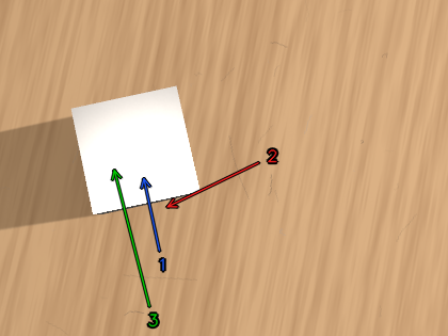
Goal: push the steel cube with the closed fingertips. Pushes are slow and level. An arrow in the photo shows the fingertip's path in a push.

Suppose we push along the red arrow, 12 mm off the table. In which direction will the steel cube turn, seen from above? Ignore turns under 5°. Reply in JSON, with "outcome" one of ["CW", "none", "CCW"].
{"outcome": "CW"}
